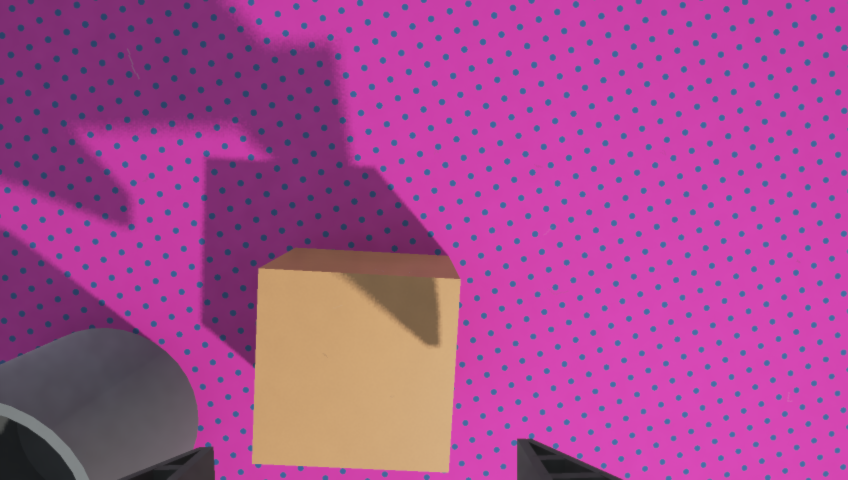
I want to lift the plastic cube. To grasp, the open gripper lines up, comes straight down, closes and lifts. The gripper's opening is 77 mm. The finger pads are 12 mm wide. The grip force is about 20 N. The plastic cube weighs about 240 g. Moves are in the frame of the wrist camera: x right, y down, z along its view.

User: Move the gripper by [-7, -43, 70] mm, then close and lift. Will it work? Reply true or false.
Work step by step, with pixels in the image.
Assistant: Open fingertips: [258, 280] and [468, 276]
Their height above the table: 34 mm
Way in: clear.
The fingers overlap it by 30 mm from their tips.
Width at the pads: 65 mm
Once gripped, the pads press on it head-on.
Weight: about 240 g
Center of mass: [362, 346], 28 mm horizontally from the middle of where it's gripped
The pads can hold that.
Answer: true

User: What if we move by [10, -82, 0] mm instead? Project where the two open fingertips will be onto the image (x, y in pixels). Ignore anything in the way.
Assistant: [255, 146] and [557, 141]

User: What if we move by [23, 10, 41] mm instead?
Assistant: [328, 452] and [568, 446]

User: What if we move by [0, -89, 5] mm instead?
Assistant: [219, 123] and [513, 118]

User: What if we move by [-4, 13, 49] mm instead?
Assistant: [252, 453] and [483, 447]
